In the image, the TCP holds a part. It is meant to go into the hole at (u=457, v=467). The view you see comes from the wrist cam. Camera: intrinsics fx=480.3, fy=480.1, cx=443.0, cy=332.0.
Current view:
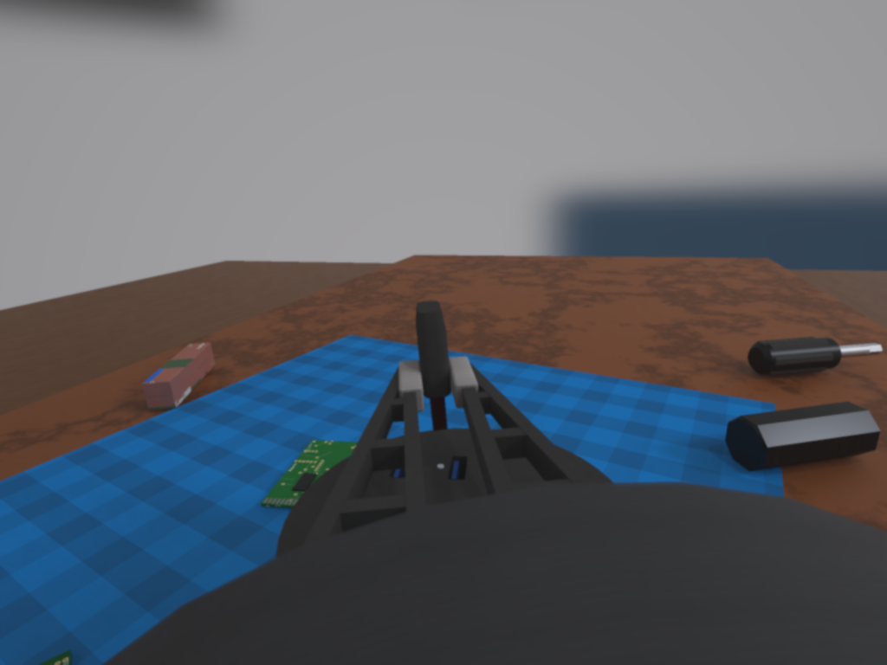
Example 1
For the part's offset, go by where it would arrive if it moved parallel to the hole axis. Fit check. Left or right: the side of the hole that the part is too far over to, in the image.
Left

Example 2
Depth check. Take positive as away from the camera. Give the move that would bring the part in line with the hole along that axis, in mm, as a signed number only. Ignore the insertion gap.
-9.2

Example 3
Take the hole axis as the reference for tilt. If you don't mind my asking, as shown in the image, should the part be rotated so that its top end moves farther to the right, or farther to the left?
Its top end should move 2.0° farther to the right.

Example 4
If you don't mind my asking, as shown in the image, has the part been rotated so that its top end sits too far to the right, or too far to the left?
Its top end sits 2.0° too far to the left.

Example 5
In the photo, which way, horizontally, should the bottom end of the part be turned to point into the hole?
Left

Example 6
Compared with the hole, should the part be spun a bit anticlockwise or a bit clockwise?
clockwise

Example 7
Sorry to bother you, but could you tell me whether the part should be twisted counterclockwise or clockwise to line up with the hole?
Clockwise
